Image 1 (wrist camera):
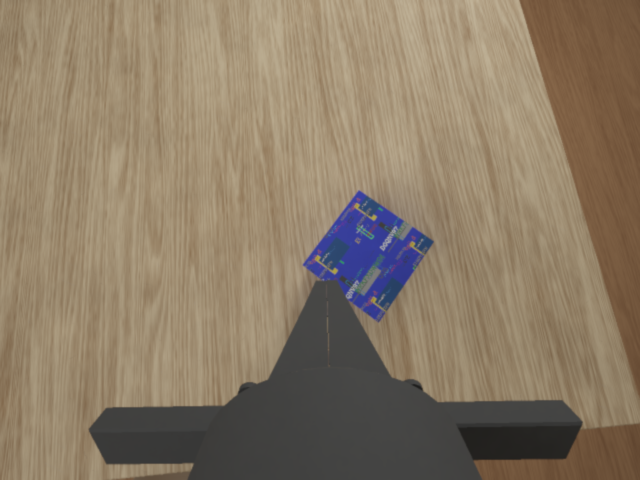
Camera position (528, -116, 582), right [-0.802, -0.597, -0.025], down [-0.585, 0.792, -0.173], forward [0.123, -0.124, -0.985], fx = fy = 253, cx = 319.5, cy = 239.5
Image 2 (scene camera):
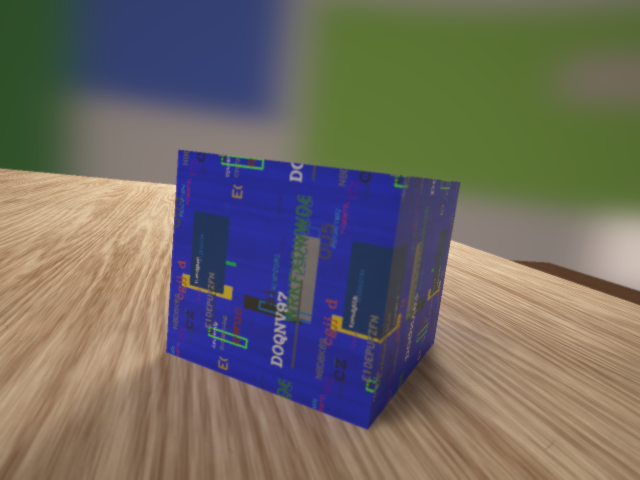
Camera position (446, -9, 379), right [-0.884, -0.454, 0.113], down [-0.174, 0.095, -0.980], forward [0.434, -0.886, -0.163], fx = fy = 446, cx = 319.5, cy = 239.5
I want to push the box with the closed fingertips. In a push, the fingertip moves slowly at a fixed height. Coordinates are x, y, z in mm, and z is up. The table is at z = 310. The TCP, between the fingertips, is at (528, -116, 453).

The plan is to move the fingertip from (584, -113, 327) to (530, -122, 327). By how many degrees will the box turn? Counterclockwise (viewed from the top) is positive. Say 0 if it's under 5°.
23
